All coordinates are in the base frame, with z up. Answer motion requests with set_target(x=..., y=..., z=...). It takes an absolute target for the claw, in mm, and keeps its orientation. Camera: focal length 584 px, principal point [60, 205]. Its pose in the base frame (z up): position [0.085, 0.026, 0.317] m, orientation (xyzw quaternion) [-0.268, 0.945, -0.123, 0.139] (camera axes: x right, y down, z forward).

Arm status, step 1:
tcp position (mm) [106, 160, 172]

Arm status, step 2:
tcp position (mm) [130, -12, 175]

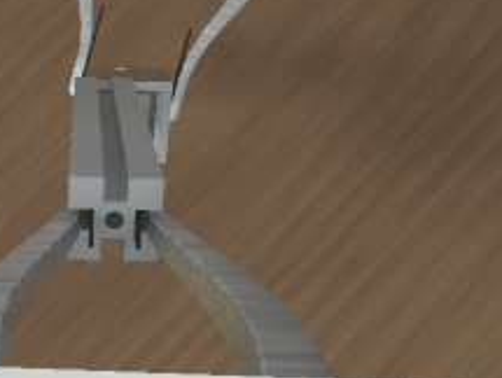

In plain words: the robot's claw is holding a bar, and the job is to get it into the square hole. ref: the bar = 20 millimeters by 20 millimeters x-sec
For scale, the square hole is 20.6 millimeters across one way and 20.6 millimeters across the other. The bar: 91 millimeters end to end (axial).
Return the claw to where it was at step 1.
set_target(x=106, y=160, z=172)
